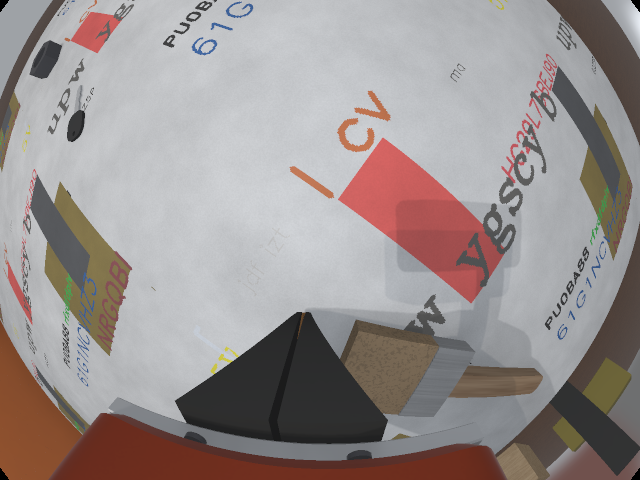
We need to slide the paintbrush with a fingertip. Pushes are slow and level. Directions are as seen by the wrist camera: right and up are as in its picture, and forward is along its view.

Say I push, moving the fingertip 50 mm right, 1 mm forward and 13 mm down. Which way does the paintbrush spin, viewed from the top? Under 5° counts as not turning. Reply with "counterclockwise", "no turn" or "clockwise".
clockwise

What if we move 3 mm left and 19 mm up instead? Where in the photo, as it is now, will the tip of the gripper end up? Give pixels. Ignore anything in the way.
[298, 281]

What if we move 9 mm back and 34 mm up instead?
[302, 250]

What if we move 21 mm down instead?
[305, 358]

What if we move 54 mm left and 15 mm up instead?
[198, 286]
